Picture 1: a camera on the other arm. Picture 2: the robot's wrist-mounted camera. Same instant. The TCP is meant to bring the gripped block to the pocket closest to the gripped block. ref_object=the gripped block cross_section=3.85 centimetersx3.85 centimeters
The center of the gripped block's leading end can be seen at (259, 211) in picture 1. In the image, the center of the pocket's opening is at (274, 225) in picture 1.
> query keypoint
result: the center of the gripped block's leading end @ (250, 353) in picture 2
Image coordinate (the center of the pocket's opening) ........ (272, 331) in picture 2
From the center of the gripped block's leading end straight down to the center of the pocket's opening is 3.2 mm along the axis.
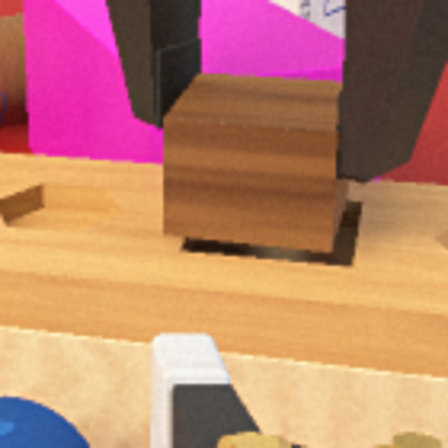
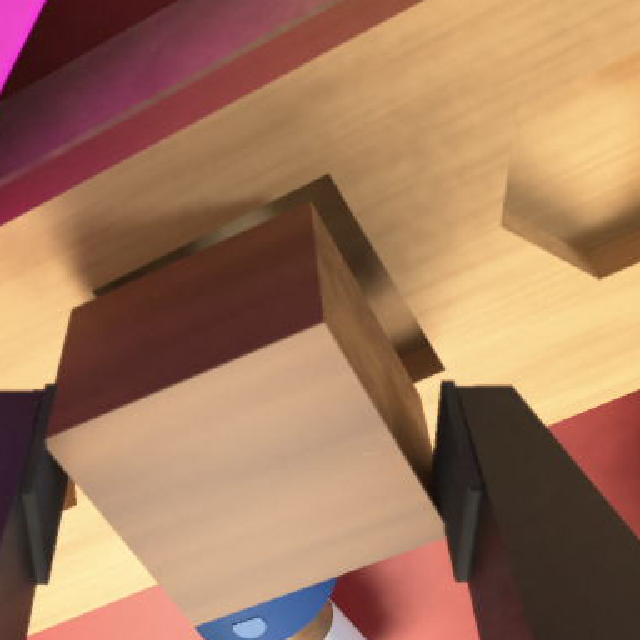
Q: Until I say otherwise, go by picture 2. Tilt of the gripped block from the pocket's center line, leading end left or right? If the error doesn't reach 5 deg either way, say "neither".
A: neither

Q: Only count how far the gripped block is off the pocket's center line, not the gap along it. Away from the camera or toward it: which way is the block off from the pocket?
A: away

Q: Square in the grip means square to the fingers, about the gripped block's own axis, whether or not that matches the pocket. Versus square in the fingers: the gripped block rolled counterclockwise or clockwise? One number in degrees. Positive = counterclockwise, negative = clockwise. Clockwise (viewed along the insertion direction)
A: 27.0

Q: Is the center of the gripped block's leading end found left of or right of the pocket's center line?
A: left

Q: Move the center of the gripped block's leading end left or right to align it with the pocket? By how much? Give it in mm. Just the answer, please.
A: right, 3.4 mm

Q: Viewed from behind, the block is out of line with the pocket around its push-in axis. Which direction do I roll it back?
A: Counterclockwise

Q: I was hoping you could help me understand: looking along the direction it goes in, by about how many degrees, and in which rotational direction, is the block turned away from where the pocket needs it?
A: 2.1° clockwise

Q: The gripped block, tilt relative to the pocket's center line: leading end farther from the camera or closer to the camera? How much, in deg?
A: 0.0 deg
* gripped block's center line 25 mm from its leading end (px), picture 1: (262, 113)
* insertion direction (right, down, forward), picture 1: [0.03, 0.94, 0.35]
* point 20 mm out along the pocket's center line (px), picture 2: (276, 419)
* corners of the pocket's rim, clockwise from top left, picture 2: (91, 291), (328, 173), (446, 369), (225, 464)
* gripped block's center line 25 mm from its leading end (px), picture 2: (251, 471)
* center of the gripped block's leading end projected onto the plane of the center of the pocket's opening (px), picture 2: (250, 340)
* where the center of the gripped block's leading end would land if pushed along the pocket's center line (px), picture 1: (259, 223)
